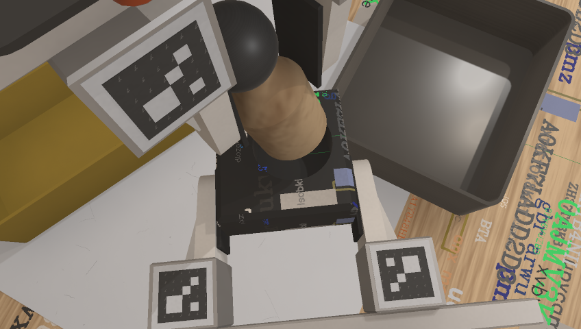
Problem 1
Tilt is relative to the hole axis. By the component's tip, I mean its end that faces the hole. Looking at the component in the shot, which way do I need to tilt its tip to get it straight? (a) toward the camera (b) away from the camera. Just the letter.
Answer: b
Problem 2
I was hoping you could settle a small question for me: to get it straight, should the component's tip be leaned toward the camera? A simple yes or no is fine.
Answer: No
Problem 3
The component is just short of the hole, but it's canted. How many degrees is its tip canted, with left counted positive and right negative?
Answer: -17°
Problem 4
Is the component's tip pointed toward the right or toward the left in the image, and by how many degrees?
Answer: Toward the right, 17°
